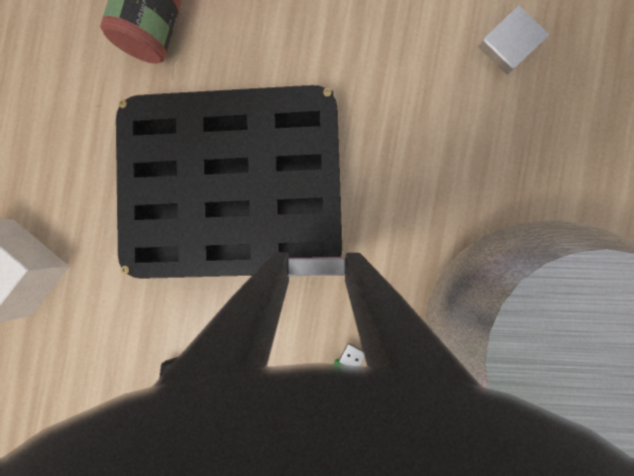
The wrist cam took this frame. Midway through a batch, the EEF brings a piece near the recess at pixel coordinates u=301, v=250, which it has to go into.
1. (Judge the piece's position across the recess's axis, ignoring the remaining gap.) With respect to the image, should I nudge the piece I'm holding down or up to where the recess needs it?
up
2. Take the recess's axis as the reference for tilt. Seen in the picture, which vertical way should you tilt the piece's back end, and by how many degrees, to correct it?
Down, 6°
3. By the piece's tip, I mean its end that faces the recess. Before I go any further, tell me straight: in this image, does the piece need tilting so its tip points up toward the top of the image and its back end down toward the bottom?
Yes
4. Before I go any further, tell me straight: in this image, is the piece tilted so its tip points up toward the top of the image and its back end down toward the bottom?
No
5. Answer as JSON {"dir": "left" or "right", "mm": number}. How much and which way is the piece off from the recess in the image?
{"dir": "right", "mm": 10.6}
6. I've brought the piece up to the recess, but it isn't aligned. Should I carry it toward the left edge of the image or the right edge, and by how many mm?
The left edge, 10.6 mm
